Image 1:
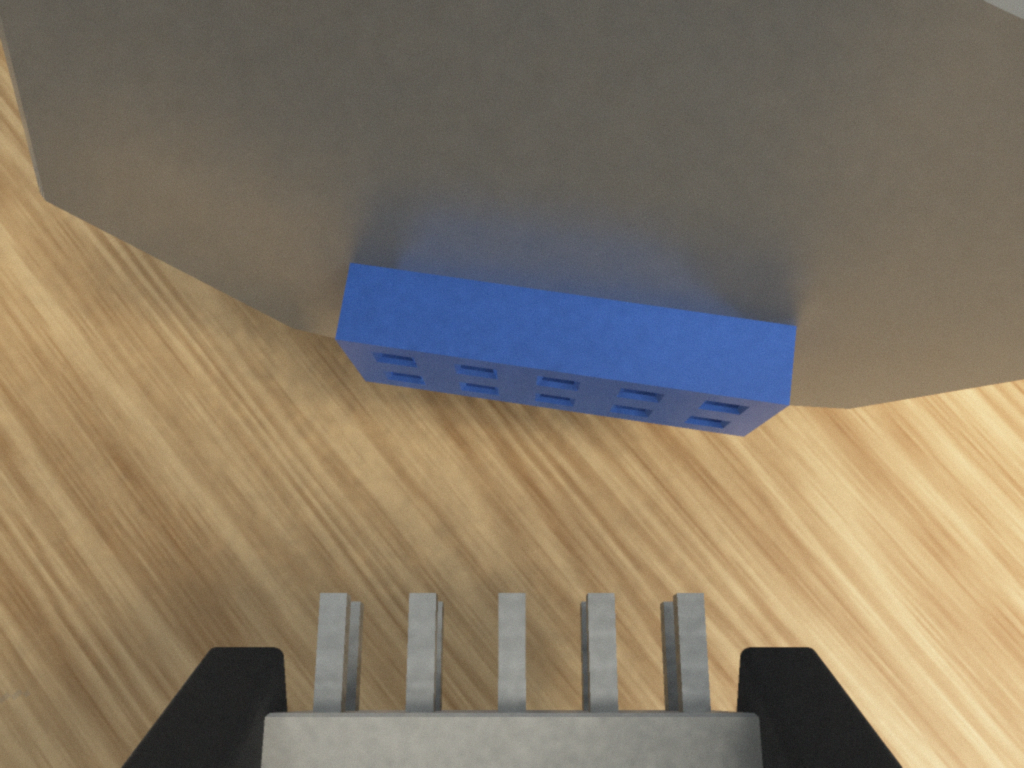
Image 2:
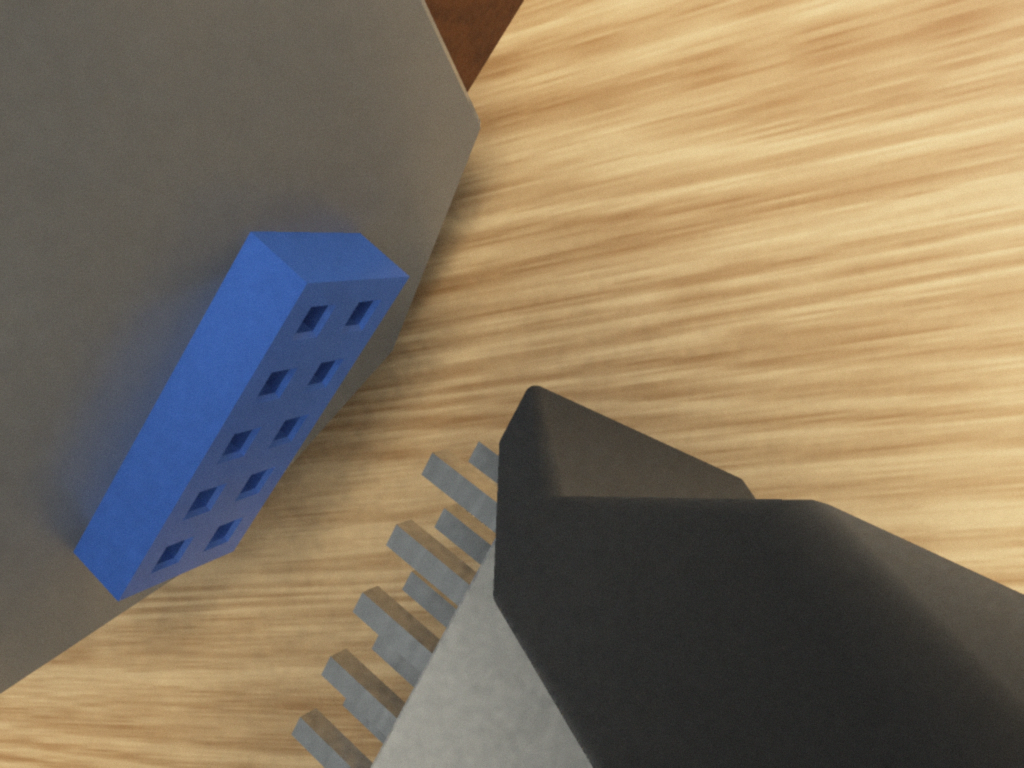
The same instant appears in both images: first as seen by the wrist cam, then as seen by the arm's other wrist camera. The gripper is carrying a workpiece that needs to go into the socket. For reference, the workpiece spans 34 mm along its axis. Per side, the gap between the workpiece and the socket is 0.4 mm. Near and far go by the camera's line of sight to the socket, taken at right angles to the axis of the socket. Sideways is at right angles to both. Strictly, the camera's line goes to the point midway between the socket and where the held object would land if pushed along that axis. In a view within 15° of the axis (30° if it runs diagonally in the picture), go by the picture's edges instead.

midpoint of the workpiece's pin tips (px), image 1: (512, 598)
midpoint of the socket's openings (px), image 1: (556, 392)
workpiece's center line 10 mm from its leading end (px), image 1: (512, 710)
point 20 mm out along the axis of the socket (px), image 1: (527, 593)
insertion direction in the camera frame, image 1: [0.15, -0.97, 0.21]
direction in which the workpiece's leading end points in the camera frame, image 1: [0.00, -0.95, 0.31]
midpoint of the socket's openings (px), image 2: (264, 438)
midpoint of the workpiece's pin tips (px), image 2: (390, 587)
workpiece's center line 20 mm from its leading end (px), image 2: (545, 722)
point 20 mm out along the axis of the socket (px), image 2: (398, 569)
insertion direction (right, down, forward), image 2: [-0.73, -0.64, 0.24]
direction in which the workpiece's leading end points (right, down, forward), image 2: [-0.76, -0.53, 0.38]
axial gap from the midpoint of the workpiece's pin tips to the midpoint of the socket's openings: 20.7 mm
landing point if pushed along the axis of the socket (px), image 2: (251, 449)
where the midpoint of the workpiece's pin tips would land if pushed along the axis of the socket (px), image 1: (543, 387)
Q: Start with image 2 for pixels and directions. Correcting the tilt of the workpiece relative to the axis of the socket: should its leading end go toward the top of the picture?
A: yes
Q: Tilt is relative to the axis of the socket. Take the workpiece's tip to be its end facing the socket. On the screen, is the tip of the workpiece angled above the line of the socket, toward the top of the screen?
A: No
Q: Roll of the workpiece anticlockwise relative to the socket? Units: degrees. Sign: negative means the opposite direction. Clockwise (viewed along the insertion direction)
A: 0
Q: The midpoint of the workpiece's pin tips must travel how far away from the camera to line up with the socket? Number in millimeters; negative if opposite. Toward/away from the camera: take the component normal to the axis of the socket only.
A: 0.2
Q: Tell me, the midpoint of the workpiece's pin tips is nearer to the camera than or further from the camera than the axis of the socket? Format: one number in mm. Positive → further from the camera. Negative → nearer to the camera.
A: -0.2
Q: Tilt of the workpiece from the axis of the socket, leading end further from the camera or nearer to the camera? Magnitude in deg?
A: further, 10°
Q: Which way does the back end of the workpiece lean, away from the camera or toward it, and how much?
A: Toward the camera, 10 degrees.
